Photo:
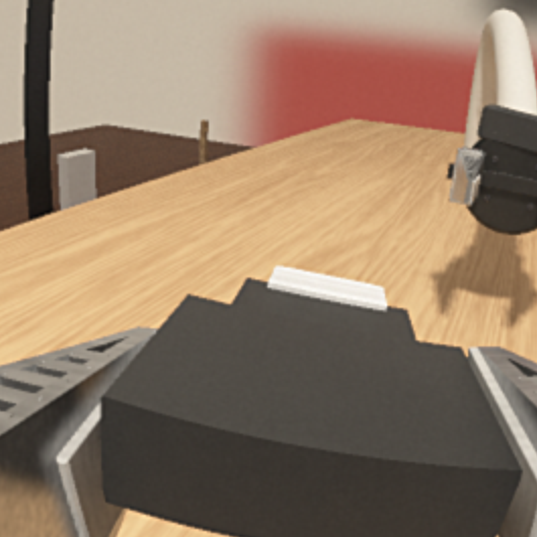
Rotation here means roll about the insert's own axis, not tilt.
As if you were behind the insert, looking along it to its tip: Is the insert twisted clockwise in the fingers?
yes
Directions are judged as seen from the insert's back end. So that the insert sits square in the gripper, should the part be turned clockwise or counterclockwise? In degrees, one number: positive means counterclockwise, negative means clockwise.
9
